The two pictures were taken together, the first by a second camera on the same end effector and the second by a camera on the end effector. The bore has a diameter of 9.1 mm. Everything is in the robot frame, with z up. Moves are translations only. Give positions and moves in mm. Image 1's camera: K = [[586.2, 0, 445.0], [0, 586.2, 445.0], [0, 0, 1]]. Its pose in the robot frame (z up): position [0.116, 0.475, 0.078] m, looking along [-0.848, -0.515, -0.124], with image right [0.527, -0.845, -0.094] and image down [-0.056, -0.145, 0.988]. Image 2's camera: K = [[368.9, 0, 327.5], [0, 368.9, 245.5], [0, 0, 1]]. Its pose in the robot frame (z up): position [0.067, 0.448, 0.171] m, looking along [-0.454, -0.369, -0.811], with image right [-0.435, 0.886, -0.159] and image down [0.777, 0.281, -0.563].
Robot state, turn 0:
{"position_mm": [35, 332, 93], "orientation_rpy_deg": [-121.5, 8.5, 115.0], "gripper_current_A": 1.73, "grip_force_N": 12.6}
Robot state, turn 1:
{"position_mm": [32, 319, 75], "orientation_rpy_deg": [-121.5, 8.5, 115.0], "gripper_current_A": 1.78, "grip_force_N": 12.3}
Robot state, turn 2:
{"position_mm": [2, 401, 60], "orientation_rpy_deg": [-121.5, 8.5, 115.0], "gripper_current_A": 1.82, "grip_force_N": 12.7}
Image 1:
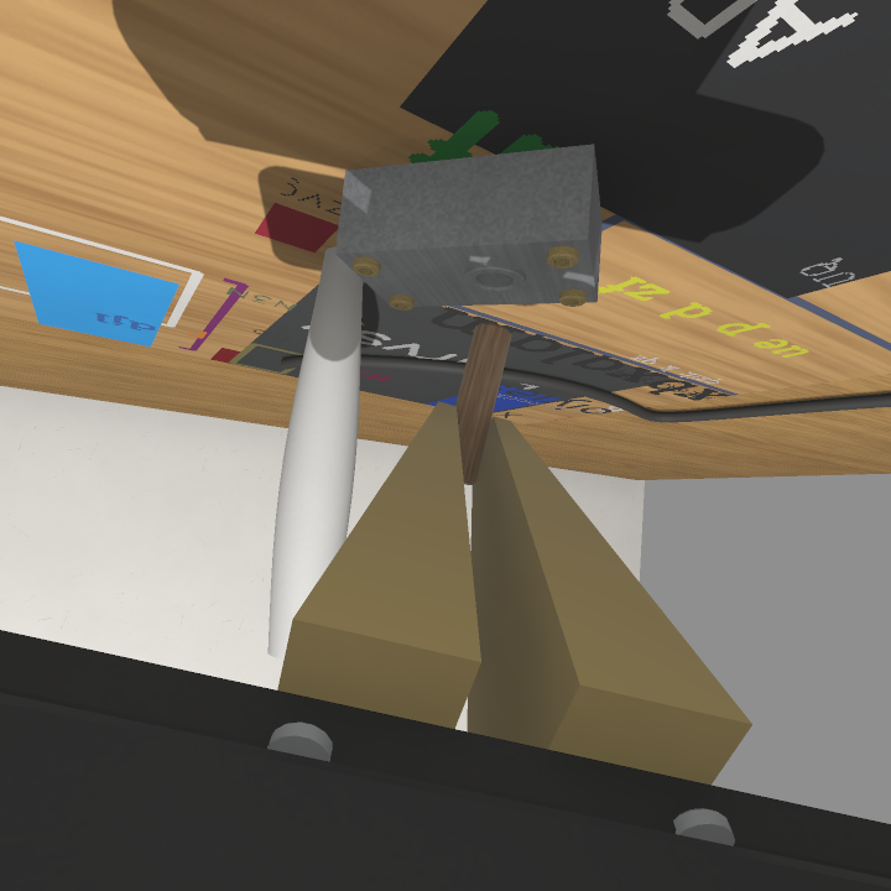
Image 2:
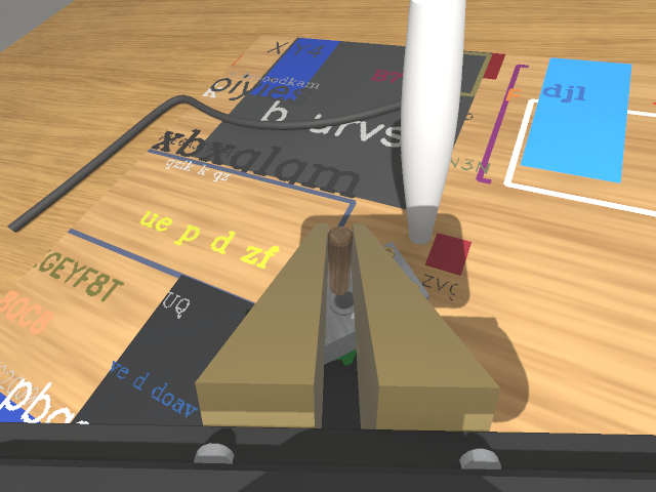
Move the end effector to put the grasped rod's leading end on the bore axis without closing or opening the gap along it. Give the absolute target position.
[2, 402, 60]
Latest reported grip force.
12.7 N
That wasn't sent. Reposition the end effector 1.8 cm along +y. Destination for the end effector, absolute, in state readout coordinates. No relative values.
[2, 419, 60]
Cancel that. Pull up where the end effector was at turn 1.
[32, 319, 75]
